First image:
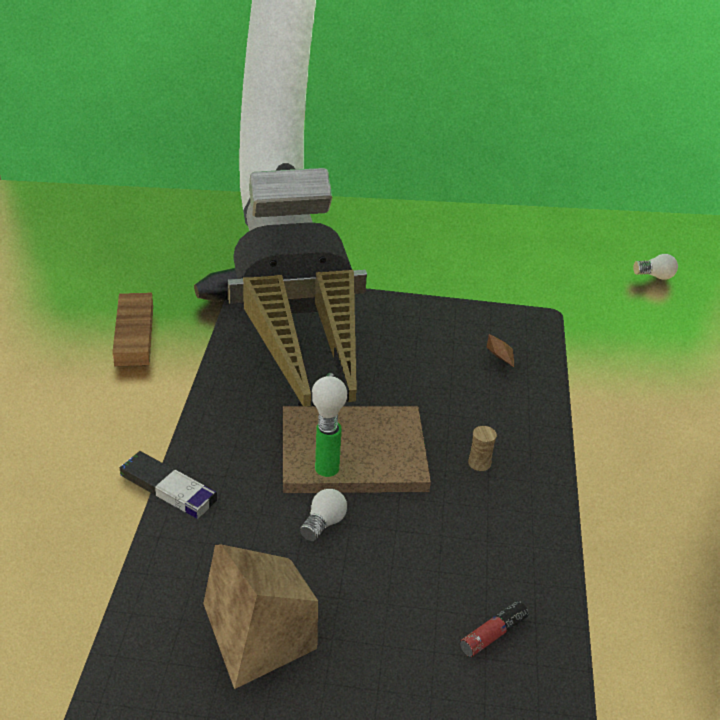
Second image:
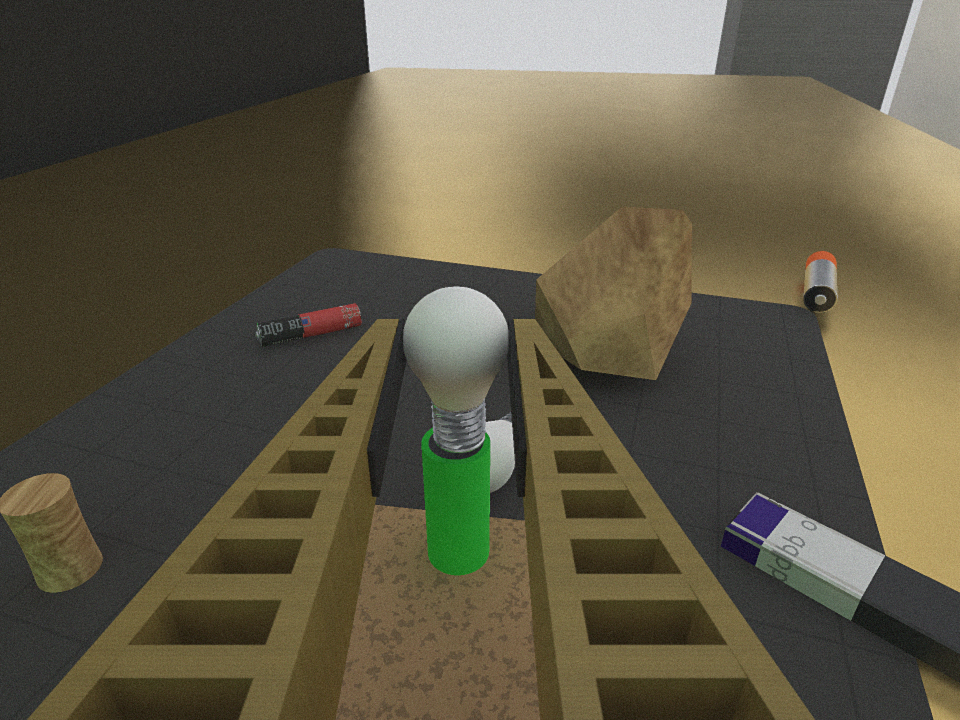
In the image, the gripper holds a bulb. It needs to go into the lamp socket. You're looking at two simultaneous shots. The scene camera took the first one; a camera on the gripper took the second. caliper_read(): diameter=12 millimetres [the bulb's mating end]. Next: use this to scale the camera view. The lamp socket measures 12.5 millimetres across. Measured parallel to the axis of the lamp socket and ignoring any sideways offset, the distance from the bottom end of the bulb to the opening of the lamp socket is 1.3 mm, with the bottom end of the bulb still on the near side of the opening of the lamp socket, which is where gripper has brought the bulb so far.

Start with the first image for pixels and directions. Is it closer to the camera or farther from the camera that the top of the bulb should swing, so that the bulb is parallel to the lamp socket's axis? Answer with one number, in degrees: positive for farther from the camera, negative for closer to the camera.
-2.2
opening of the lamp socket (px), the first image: (329, 428)
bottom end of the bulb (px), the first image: (327, 426)
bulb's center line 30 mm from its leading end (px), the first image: (329, 388)
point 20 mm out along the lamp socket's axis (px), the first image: (330, 403)
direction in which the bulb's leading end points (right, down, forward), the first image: [-0.06, 0.80, 0.59]
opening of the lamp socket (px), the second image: (455, 441)
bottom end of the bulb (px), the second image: (459, 437)
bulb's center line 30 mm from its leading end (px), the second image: (455, 320)
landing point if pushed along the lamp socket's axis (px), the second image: (459, 442)
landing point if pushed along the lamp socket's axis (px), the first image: (327, 428)
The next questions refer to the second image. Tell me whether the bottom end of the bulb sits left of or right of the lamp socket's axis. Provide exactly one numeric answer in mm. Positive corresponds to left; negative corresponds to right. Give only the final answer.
-1
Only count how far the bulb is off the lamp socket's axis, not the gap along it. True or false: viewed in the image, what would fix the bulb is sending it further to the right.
False
